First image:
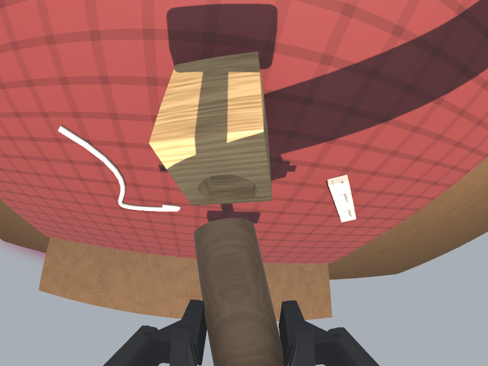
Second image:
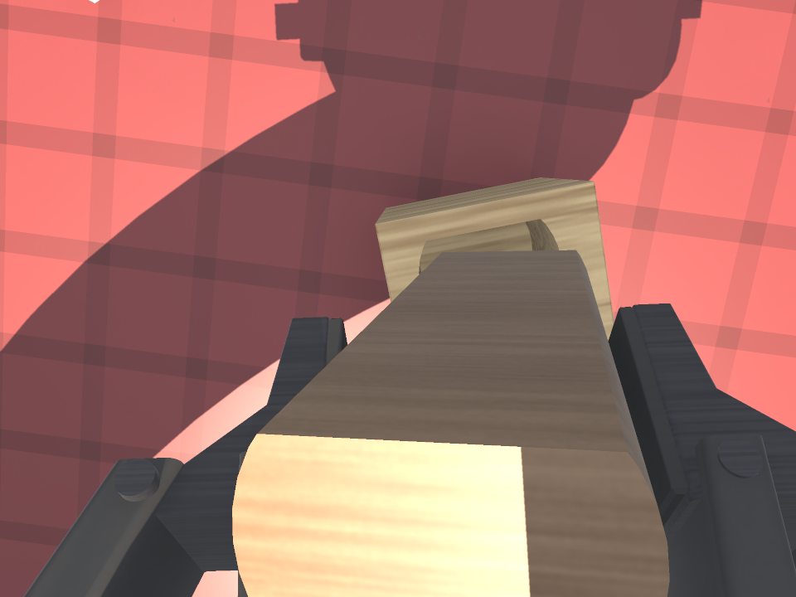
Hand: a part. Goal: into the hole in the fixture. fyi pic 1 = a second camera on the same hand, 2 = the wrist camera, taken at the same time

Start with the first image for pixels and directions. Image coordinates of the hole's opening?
(227, 190)

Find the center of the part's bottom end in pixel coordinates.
(224, 231)

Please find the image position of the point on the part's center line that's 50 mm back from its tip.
(240, 320)

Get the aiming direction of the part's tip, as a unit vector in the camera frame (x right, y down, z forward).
[-0.19, -0.83, 0.53]

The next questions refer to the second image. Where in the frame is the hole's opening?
(490, 271)

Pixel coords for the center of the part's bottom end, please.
(508, 296)

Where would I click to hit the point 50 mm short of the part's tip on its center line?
(487, 369)

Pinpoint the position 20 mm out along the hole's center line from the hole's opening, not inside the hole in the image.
(500, 284)

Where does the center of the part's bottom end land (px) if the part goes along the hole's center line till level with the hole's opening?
(493, 276)

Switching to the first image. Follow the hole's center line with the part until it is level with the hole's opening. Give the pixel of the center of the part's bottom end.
(226, 189)

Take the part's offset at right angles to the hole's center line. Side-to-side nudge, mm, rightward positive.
0.9 mm

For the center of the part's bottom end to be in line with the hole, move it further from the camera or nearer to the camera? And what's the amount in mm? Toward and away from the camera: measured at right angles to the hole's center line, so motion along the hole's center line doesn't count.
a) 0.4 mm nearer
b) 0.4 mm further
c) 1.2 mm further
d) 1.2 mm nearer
c

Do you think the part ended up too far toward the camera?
Yes

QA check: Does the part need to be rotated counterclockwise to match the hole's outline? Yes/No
Yes

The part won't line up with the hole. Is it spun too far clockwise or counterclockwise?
It's spun 9° too far clockwise.

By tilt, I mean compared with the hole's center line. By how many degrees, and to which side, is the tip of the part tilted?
11° to the left

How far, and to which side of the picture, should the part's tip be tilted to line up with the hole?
11° to the right

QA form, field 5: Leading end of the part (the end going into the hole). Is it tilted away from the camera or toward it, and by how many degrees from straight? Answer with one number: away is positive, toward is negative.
2°

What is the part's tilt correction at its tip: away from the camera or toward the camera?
The tip needs 2° toward the camera.
